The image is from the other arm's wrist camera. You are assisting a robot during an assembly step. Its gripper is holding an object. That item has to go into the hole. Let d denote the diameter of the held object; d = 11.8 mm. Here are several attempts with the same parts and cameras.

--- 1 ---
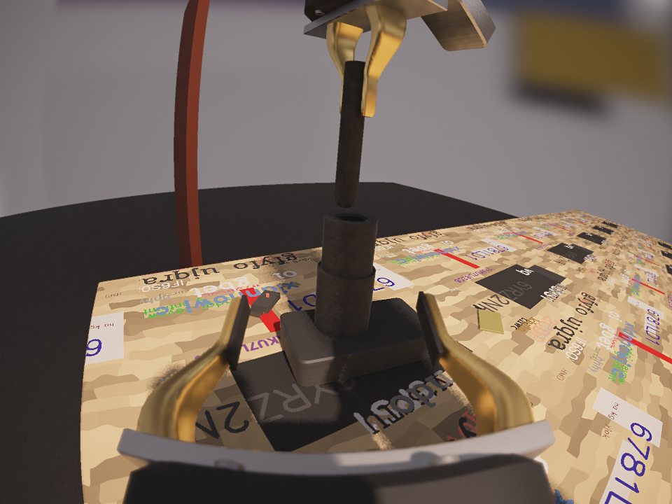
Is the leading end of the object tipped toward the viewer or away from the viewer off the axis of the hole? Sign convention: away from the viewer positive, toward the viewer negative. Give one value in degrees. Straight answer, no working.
1

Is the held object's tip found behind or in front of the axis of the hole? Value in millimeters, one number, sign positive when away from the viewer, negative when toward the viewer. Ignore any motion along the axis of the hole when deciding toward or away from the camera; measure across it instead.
-0.2
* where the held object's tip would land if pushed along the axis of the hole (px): (344, 216)

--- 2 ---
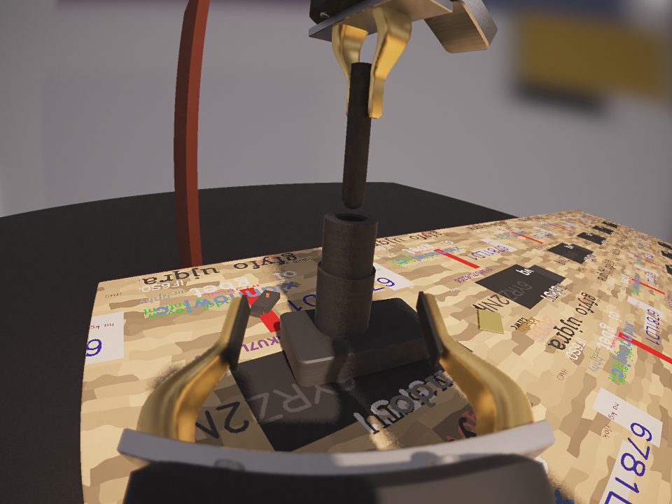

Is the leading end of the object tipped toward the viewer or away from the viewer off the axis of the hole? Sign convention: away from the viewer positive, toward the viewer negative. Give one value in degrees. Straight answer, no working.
0

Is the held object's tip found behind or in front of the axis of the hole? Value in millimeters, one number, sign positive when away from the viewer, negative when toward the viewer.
-0.2
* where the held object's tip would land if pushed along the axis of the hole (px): (351, 217)

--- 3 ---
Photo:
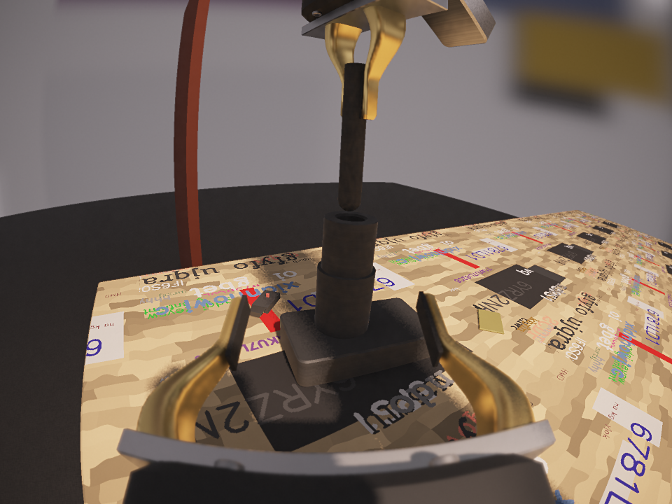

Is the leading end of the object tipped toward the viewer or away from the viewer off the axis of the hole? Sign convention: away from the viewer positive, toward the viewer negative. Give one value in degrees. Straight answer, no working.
2

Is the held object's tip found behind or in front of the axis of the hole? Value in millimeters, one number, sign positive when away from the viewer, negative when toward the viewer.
-0.5
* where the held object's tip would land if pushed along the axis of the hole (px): (348, 217)

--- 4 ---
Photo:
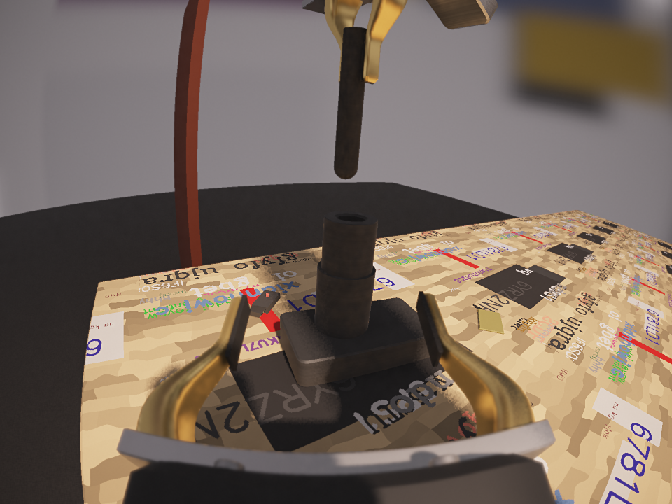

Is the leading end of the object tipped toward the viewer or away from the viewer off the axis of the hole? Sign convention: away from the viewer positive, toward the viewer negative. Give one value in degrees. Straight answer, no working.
6

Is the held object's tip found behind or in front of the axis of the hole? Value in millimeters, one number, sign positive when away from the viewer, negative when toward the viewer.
-2.9
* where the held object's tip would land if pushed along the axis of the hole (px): (341, 217)

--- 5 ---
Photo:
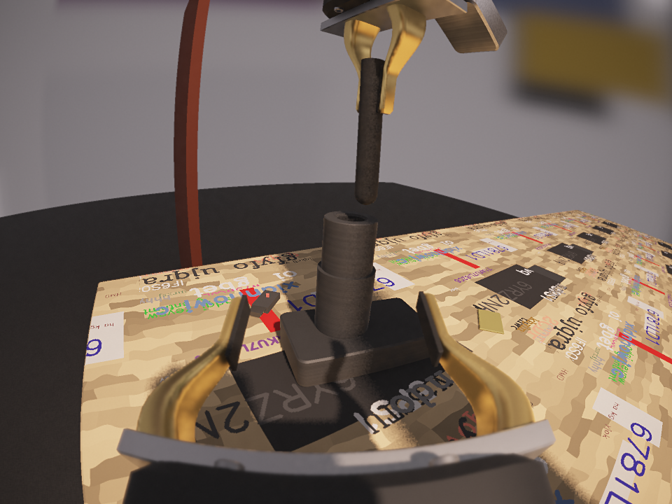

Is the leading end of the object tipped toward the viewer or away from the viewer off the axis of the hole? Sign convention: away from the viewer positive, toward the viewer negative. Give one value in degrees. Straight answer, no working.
0
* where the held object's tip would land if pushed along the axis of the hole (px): (363, 218)

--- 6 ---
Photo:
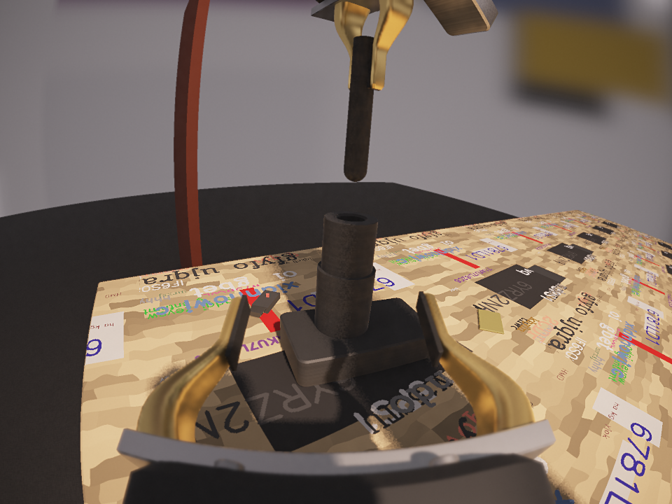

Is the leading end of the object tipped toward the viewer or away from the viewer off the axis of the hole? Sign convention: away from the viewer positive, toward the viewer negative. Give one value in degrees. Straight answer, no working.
0

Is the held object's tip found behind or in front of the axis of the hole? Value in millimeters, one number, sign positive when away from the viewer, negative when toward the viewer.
0.0
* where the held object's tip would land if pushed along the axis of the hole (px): (351, 217)

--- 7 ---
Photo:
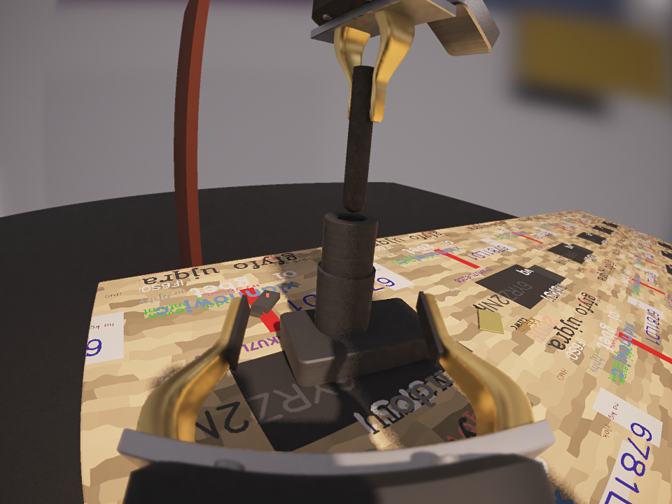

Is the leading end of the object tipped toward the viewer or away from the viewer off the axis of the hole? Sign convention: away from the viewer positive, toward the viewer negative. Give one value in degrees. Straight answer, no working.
0

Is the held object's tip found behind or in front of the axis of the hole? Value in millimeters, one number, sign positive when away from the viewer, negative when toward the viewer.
-0.3
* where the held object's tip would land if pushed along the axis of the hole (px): (352, 217)

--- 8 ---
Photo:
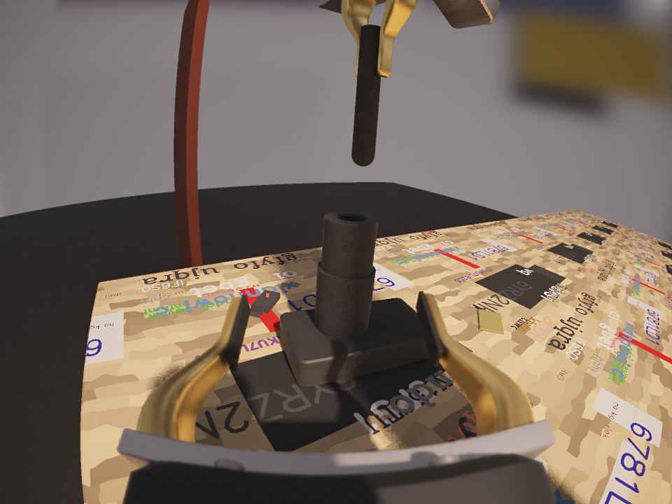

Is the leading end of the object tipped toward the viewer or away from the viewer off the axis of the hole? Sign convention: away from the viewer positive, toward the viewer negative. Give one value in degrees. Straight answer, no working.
-1

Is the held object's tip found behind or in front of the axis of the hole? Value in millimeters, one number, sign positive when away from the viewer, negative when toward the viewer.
2.6
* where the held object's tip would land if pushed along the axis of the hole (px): (357, 216)
